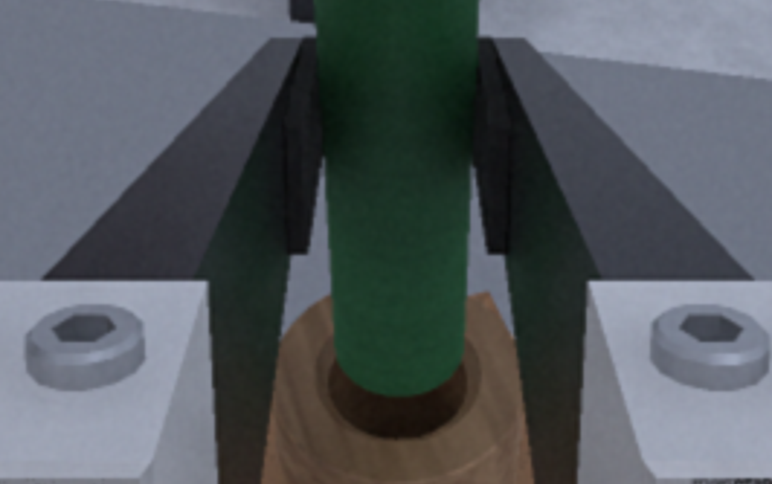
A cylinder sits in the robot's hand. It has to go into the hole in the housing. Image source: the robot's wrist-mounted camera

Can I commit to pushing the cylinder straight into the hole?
Yes. It's lined up and straight, so guide it straight in.
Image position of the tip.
[399, 342]
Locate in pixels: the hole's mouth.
[397, 372]
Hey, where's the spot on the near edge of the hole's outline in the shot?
[397, 431]
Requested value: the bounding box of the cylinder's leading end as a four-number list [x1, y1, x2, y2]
[334, 293, 464, 396]
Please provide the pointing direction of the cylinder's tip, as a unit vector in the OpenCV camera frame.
[0.01, 0.76, 0.65]
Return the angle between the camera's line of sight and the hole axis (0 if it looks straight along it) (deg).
38
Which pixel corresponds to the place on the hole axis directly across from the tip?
[397, 342]
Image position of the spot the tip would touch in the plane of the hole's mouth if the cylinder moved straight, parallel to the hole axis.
[399, 372]
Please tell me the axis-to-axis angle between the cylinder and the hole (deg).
0
